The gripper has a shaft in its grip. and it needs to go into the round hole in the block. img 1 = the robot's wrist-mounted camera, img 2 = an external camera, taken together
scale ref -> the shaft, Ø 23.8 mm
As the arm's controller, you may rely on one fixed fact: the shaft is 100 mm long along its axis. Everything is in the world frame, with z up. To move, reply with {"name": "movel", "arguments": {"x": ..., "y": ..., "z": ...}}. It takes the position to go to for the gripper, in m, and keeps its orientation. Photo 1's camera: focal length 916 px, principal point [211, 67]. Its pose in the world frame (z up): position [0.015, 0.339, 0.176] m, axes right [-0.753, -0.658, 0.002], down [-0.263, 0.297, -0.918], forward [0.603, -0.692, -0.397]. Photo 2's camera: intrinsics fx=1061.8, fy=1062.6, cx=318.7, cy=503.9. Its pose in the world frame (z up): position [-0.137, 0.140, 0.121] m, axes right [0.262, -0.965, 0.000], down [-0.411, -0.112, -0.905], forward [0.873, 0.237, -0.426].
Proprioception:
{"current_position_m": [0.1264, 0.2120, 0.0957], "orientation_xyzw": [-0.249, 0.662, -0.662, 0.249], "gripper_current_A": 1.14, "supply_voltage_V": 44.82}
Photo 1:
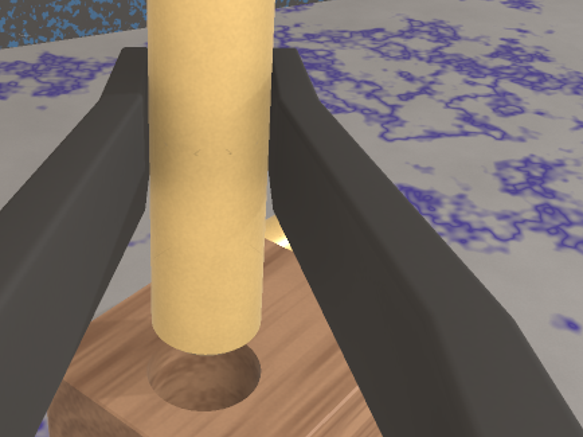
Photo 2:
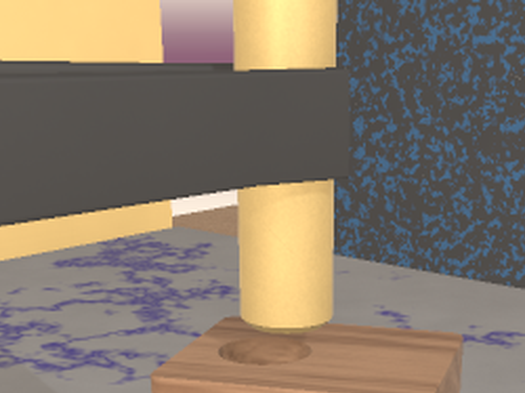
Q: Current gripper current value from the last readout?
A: 1.14 A
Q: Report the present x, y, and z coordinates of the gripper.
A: [0.1264, 0.2120, 0.0957]
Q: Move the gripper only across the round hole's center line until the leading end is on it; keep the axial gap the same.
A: {"name": "movel", "arguments": {"x": 0.1227, "y": 0.2169, "z": 0.0957}}
